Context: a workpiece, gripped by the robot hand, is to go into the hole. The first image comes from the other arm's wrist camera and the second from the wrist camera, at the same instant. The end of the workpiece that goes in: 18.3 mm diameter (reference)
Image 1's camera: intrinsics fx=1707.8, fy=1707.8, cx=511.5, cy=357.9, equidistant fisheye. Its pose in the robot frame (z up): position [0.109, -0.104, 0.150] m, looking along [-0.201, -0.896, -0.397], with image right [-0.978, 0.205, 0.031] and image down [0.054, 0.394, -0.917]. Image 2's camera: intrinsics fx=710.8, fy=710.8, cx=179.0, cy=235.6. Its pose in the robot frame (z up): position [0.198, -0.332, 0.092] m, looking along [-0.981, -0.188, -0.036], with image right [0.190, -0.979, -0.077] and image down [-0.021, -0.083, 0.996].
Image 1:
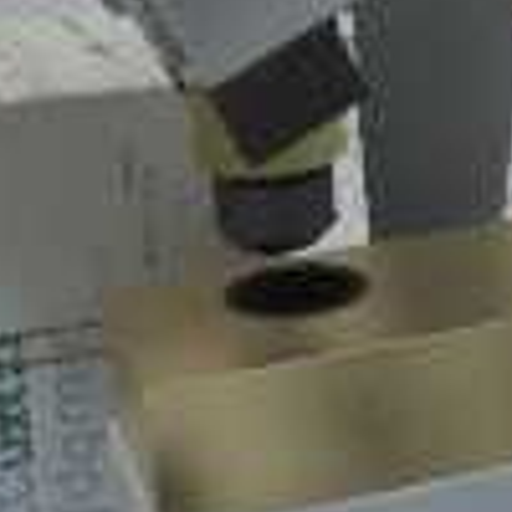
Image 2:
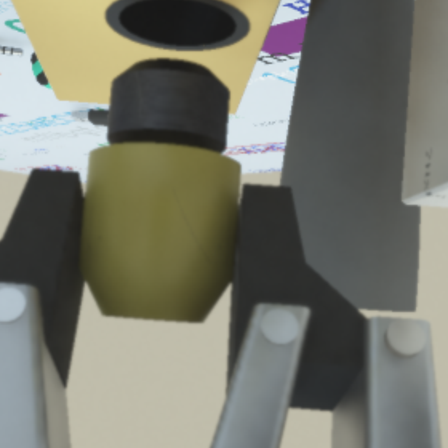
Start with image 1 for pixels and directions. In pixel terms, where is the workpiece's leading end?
[278, 239]
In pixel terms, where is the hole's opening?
[296, 289]
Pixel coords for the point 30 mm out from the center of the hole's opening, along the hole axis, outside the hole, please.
[280, 103]
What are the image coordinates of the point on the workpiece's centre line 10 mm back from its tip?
[272, 177]
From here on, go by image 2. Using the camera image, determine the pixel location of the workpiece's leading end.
[172, 72]
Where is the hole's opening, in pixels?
[177, 23]
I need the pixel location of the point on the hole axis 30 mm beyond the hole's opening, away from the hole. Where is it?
[162, 211]
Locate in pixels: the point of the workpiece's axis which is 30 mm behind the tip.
[156, 267]
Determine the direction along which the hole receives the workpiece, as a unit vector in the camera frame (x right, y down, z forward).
[0.08, -0.99, 0.11]
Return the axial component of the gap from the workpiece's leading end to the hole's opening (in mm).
9 mm
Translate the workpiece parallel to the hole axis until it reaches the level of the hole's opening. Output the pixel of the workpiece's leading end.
[176, 18]
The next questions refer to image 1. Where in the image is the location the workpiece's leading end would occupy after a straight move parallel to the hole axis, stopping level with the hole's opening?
[283, 292]
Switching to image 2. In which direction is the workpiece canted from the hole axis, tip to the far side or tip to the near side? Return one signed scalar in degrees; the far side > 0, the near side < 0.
0
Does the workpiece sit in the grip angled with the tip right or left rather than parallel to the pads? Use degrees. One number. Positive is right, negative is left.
0
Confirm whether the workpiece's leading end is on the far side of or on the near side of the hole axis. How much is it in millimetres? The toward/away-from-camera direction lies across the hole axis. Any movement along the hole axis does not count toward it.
Near side, 2 mm
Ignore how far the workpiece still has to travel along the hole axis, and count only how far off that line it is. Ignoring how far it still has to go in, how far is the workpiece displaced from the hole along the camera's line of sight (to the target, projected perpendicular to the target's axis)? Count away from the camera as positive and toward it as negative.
-2 mm
